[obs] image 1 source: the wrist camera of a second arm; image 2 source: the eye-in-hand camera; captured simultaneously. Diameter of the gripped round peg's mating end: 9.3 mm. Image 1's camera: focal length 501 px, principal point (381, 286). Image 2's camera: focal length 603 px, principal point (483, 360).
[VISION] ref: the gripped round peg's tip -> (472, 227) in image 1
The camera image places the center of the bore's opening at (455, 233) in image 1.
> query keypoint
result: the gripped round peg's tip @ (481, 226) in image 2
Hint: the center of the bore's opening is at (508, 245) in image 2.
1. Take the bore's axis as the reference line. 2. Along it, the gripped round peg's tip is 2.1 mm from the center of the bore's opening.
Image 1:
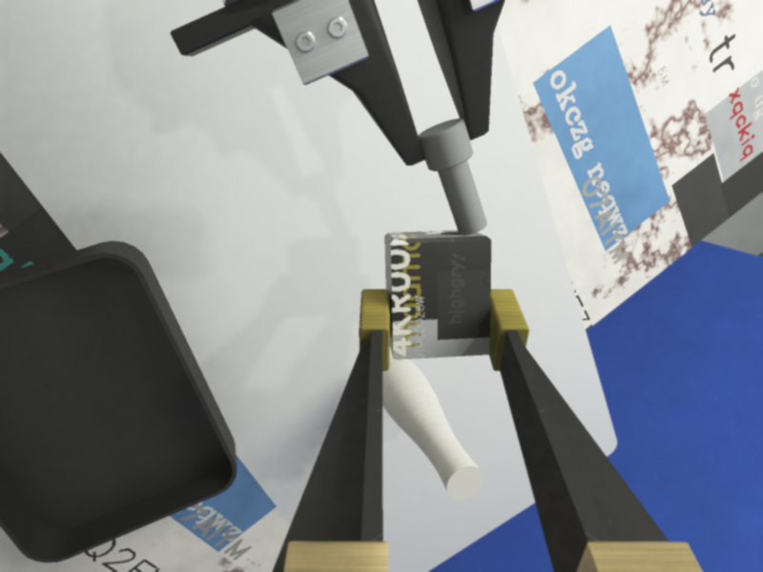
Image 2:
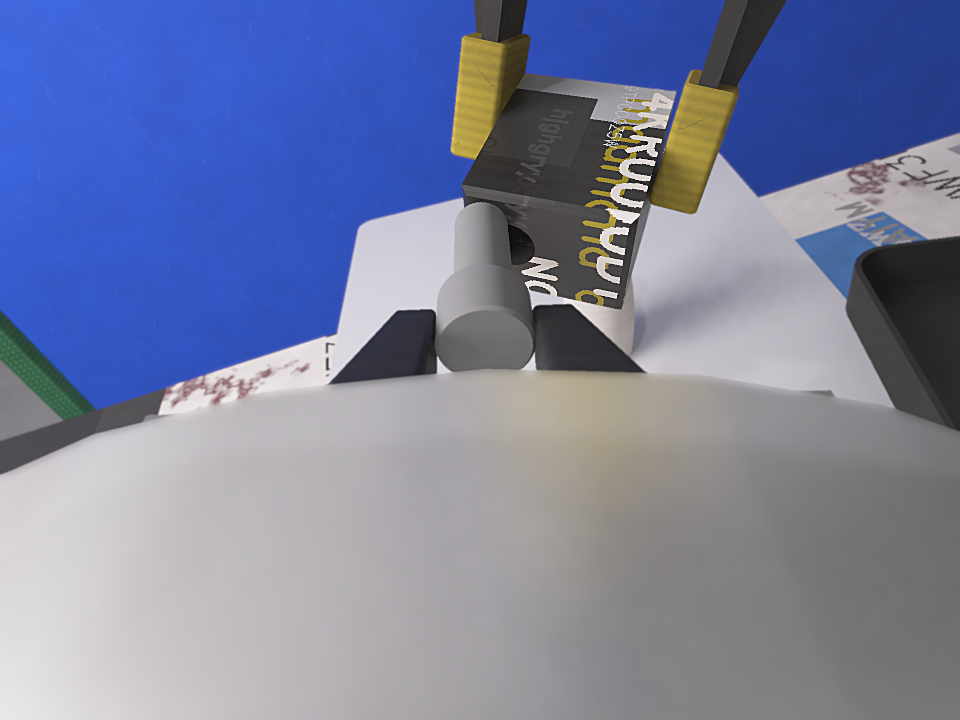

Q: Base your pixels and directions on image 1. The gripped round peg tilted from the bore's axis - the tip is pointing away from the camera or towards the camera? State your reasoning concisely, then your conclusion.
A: If it were straight, the gripped round peg would be seen about 85° from end-on
It's seen about 68° from end-on
Its rear end leans 85 - 68 = 17° towards the camera, so its tip points away from the camera
=> Away
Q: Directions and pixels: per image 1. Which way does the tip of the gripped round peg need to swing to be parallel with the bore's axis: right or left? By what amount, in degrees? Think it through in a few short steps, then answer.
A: Tip at (472, 227)
30 mm back along its center line: (442, 135)
If it were straight, that would be at (473, 127)
The difference has a component of 31.1 px left
At about 3.46 px/mm, that's 31.1 / 3.46 = 9.0 mm
Its rear end leans asin(9.0 / 30) = 17° that way, so its tip points right
=> 17° left
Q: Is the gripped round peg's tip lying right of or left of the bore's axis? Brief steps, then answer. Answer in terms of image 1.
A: Tip at (472, 227), bore at (455, 233)
Gap along the axis ≈ 2.1 mm
Pushed straight in, it lands at (472, 234)
Its miss has a component of 17.3 px right
Scale that way ≈ 3.2 px/mm
Offset = 17.3 / 3.2 = 5.4 mm
=> Right
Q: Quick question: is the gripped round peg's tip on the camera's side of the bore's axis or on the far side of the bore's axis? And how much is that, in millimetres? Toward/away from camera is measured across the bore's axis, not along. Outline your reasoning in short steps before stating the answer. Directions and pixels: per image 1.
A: Image 1: tip at (472, 227), bore at (455, 233)
Image 2: tip at (481, 226), bore at (508, 245)
Let g be the gap along the axis, d the offset away from image 1's camera, and s the offset to the right in image 1
s ≈ 5.4 mm
In image 1 it looks 1.6 mm out along the axis: 0.99 g + 0.1 d = 1.6
In image 2 it looks -0.9 mm out along the axis: 0.73 g + 0.68 d + 0.07 s = -0.9
Solving: g = 2.0 mm, d = -4.1 mm
=> 4.1 mm to the camera's side
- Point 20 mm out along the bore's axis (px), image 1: (455, 169)
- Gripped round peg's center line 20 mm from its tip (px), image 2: (483, 293)
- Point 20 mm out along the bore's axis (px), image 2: (471, 327)
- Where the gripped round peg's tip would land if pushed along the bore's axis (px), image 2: (485, 218)
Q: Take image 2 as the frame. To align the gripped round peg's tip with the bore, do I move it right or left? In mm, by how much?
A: 5.9 mm right
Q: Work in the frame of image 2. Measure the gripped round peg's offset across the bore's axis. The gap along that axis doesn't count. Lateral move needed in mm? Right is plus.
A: 5.9 mm
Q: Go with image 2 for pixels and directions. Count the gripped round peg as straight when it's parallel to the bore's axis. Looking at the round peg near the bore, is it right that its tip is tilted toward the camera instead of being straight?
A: No
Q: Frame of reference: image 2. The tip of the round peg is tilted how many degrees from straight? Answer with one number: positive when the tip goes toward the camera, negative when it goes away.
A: -20°
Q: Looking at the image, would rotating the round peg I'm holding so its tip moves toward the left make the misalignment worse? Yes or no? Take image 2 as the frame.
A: Yes
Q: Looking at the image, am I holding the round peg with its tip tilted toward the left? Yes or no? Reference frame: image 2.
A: Yes
